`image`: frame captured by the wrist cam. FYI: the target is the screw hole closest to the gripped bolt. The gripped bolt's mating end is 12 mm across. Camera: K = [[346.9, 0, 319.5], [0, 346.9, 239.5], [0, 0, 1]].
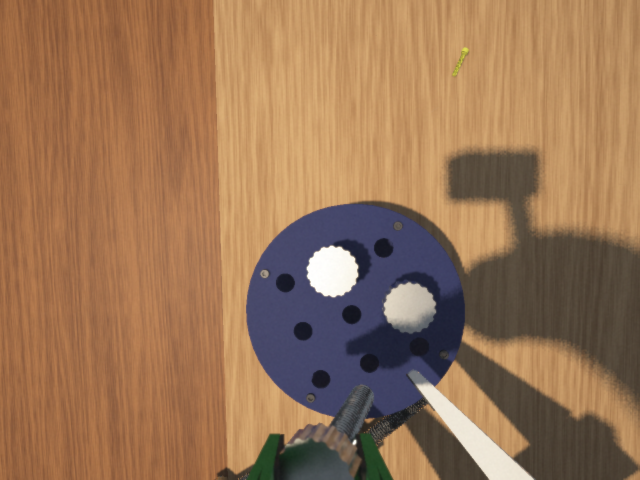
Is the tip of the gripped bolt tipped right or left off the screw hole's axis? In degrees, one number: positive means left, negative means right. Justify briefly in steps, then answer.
Tip at (363, 395)
50 mm back along its center line: (331, 451)
If it were straight, that would be at (370, 462)
The difference has a component of 38.0 px left
At about 2.65 px/mm, that's 38.0 / 2.65 = 14.3 mm
Its back end leans asin(14.3 / 50) = 17° that way, so its tip points right
=> -17
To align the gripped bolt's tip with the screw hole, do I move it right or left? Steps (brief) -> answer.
Tip at (363, 395), screw hole at (369, 363)
Gap along the axis ≈ 45.9 mm
Pushed straight in, it lands at (359, 360)
Its miss has a component of 9.8 px left
Scale that way ≈ 1.55 px/mm
Offset = 9.8 / 1.55 = 6.3 mm
=> right
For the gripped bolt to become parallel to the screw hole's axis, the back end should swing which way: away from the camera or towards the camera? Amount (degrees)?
away, 5 degrees
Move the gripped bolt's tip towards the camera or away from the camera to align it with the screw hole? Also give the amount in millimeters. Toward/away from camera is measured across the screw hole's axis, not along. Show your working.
Tip at (363, 395), screw hole at (369, 363)
Gap along the axis ≈ 45.9 mm
Pushed straight in, it lands at (359, 360)
Its miss has a component of 4.4 px towards the camera
Scale that way ≈ 1.52 px/mm
Offset = 4.4 / 1.52 = 2.9 mm
=> away, 2.9 mm
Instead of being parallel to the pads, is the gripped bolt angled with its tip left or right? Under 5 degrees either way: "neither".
right
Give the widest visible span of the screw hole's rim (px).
20 px
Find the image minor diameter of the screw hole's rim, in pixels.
19 px
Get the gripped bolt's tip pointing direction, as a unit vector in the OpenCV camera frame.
[0.36, -0.01, 0.93]
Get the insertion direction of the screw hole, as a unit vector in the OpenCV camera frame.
[0.07, -0.05, 1.00]
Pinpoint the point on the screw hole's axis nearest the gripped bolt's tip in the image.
(376, 399)
